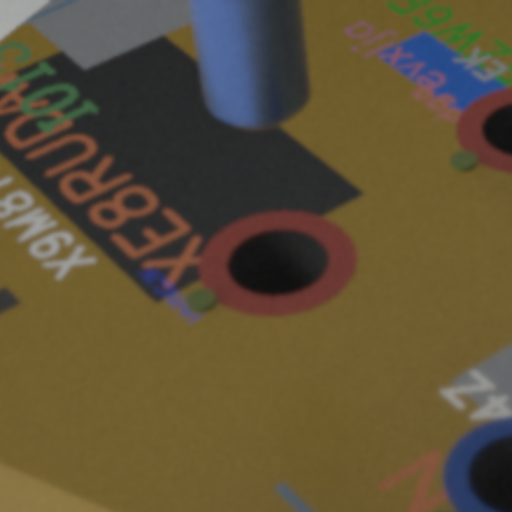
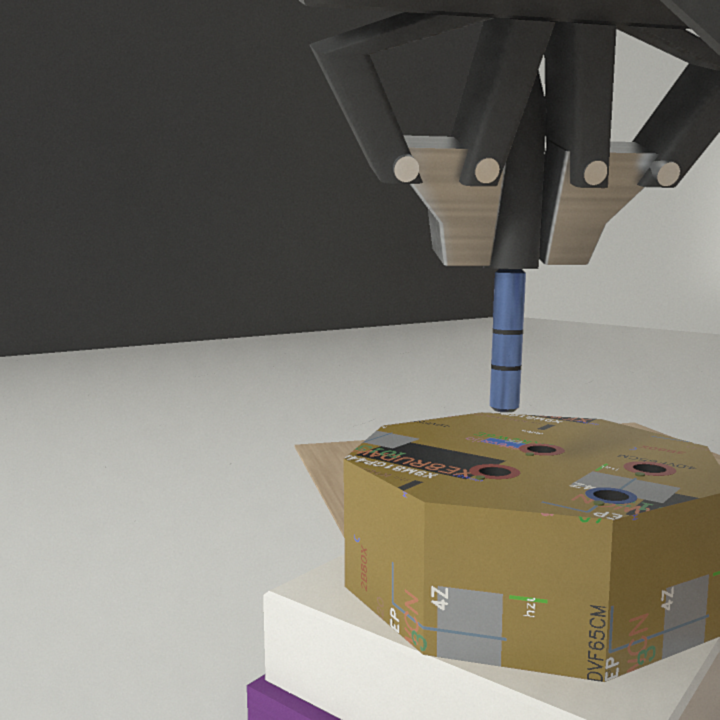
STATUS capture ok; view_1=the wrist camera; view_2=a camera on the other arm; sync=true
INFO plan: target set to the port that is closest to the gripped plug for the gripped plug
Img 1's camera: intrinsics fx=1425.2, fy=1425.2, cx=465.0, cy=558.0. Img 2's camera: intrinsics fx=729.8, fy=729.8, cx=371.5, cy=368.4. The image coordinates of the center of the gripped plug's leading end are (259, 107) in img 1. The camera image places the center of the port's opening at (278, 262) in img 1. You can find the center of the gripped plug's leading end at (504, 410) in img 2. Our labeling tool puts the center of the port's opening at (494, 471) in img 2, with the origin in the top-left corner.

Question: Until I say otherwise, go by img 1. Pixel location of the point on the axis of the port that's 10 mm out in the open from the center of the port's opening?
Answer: (259, 141)
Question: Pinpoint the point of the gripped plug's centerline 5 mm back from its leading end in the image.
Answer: (249, 33)
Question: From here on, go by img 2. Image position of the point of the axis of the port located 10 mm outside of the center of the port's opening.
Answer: (495, 427)
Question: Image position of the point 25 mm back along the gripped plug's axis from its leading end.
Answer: (509, 292)
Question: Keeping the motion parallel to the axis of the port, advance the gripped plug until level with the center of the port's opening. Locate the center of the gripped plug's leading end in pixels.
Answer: (502, 474)
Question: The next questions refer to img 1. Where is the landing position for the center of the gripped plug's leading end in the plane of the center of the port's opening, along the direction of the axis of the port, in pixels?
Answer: (286, 286)
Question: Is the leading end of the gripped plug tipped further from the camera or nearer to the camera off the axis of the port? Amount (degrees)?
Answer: 1 degree further
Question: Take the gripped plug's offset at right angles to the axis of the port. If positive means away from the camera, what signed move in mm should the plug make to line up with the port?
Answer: +2.6 mm
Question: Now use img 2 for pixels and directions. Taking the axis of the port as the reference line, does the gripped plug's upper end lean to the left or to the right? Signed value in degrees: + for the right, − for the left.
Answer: 1
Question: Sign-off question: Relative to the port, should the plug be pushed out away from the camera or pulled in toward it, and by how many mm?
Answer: Out away from the camera, 2.0 mm
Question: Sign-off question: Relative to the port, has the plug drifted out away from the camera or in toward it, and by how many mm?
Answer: In toward the camera, 2.0 mm
